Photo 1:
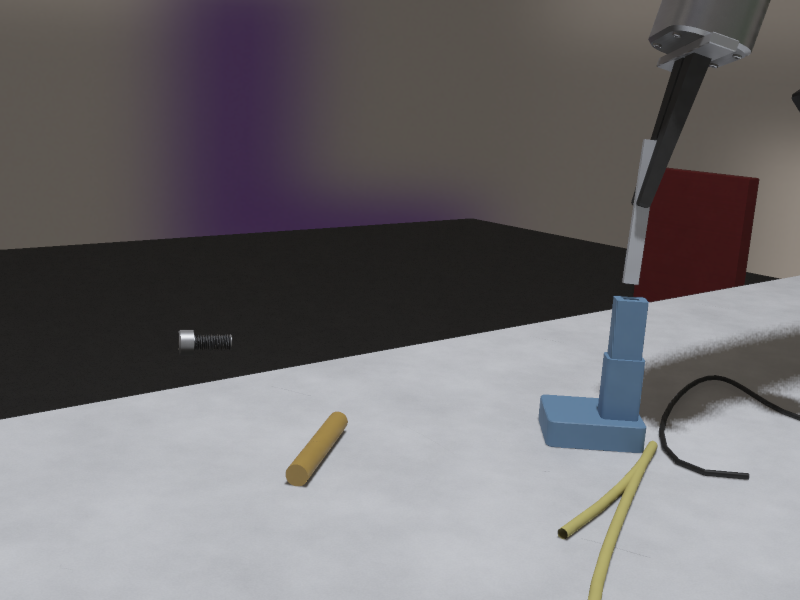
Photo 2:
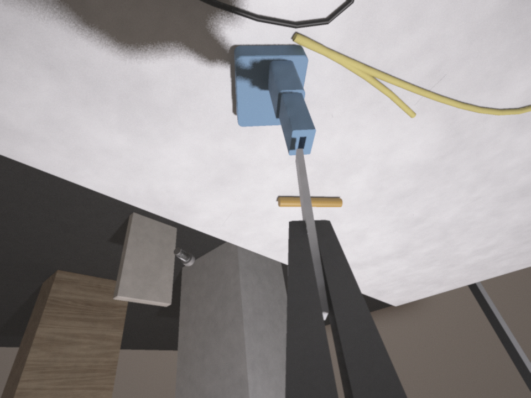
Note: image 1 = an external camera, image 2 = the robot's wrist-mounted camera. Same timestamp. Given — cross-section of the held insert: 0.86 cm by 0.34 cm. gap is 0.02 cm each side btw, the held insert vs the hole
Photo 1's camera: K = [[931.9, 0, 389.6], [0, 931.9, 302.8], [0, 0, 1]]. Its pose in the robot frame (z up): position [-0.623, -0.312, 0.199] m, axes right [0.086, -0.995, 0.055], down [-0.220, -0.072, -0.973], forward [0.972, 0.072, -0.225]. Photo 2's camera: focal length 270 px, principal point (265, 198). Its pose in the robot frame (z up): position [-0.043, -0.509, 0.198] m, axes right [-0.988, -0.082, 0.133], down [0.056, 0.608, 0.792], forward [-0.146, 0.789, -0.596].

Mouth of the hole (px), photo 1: (631, 299)
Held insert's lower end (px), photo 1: (630, 283)
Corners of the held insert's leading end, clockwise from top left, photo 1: (622, 282), (636, 284), (638, 284), (623, 283)
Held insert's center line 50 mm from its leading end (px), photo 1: (642, 197)
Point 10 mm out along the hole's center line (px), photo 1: (632, 282)
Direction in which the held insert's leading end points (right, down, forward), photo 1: [-0.12, 0.99, 0.10]
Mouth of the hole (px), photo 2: (301, 143)
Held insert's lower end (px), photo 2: (299, 155)
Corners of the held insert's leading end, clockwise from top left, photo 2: (296, 148), (302, 148), (301, 161), (295, 161)
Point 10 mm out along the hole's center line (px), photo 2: (305, 155)
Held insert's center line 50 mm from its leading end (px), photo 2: (310, 233)
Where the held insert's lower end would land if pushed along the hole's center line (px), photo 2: (295, 144)
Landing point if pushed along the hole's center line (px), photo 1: (628, 297)
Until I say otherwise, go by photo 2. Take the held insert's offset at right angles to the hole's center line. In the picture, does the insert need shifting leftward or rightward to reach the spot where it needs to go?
It needs shifting rightward.
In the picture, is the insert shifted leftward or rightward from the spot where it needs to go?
It's shifted leftward.
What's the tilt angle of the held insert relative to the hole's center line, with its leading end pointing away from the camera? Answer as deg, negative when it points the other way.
5.8
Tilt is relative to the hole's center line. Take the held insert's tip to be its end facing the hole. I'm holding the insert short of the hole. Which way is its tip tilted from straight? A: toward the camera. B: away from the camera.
B
